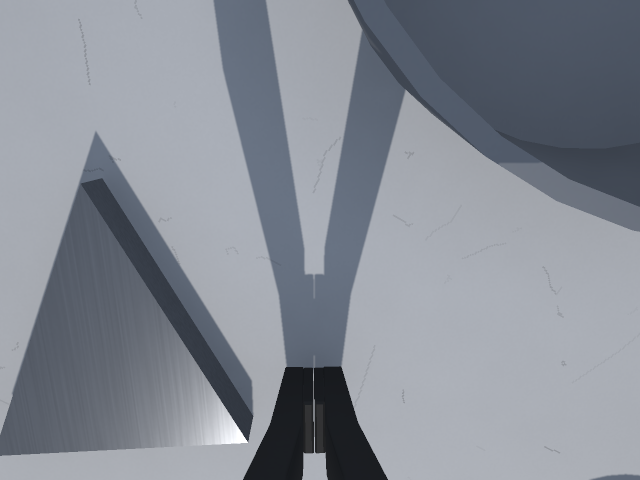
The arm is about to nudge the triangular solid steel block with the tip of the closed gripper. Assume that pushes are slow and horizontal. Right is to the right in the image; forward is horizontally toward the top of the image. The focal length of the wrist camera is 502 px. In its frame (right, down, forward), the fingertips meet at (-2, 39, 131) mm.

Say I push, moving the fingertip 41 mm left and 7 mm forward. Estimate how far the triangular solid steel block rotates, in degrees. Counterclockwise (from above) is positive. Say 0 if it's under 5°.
-26
